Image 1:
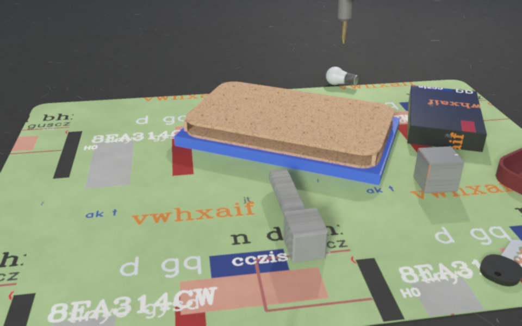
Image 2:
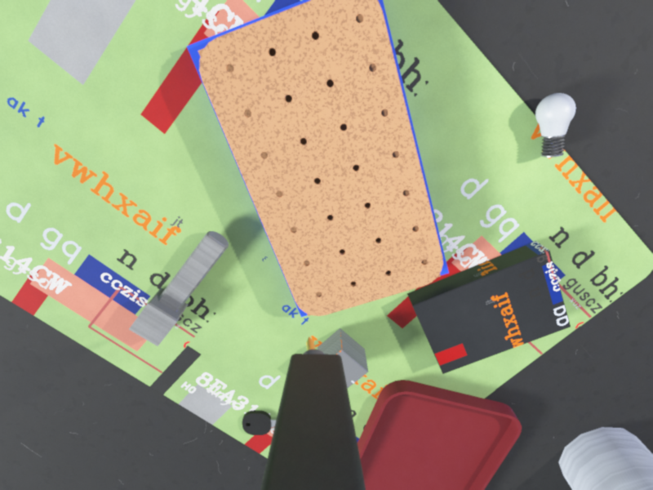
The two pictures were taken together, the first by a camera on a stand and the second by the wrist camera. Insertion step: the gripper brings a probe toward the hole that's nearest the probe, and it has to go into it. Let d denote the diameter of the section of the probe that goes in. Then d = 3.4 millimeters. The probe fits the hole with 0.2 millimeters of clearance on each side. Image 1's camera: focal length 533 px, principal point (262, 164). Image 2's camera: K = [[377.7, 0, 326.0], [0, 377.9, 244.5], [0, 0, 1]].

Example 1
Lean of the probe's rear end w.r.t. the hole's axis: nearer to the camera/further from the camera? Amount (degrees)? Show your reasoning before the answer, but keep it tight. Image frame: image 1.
If it were straight, the probe would be seen about 72° from end-on
It's seen about 80° from end-on
Its rear end leans 80 - 72 = 8° further from the camera, so its leading end points nearer to the camera
So: Further, 8°
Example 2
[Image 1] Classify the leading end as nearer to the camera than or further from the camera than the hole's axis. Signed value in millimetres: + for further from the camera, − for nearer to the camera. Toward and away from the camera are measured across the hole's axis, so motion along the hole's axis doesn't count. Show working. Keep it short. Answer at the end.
Image 1: leading end at (343, 43), hole at (333, 137)
Image 2: leading end at (309, 337), hole at (306, 263)
Let g be the gap along the axis, d the offset away from image 1's camera, and s the offset to the right in image 1
s ≈ 2.1 mm
In image 1 it looks 68.2 mm out along the axis: 0.88 g + 0.47 d = 68.2
In image 2 it looks 3.9 mm across the axis (right is positive): 0.81 d + 0.59 s = 3.9
Solving: g = 75.7 mm, d = 3.3 mm
So: 3.3
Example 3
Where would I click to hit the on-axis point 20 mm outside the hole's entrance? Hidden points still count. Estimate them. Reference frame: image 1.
(334, 114)
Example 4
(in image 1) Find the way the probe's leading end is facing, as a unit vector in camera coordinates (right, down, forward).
[0.00, 0.93, 0.38]
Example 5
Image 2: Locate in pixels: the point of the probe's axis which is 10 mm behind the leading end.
(311, 349)
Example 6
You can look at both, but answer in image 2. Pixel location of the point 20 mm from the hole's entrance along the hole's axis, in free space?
(305, 278)
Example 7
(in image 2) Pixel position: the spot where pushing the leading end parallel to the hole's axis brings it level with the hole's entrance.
(313, 263)
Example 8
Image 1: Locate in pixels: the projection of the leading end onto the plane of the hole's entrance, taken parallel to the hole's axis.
(335, 136)
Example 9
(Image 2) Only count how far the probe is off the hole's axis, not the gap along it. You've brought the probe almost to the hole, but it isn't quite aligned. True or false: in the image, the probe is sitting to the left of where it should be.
False
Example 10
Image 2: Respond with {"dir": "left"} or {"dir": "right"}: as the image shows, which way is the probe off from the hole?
{"dir": "right"}
